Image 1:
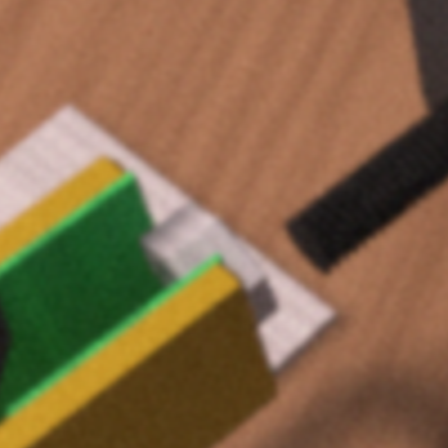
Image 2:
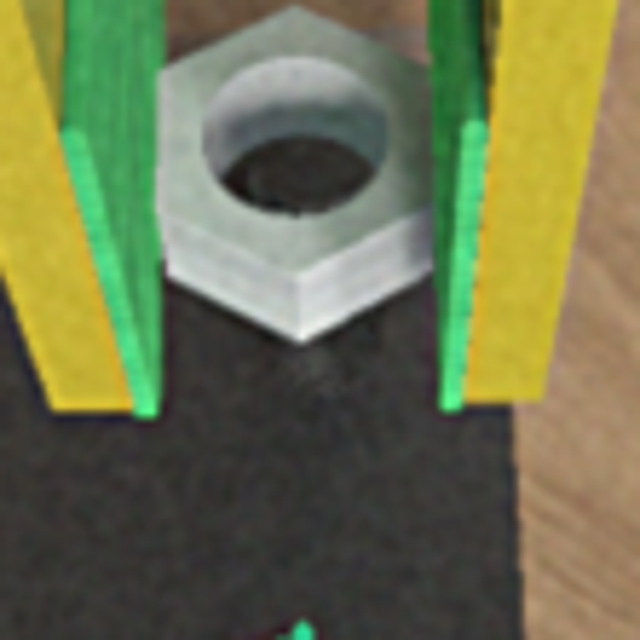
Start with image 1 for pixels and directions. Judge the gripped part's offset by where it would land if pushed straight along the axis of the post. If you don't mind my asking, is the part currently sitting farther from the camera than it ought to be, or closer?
closer
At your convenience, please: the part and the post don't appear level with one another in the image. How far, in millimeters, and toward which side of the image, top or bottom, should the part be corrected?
Toward the bottom, 4 mm
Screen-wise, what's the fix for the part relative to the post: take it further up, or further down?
Take it further down on the screen.
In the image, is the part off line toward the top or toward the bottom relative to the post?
Toward the top
